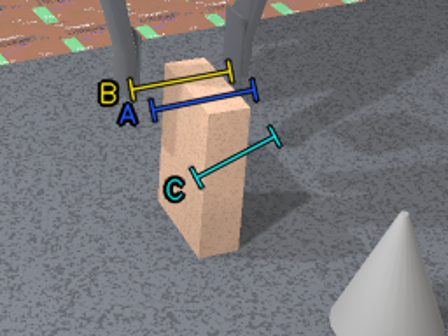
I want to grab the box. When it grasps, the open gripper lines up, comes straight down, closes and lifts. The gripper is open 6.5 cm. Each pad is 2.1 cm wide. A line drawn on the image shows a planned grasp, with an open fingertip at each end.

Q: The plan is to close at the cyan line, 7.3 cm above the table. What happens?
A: A finger catches its edge, and pushes it aside.
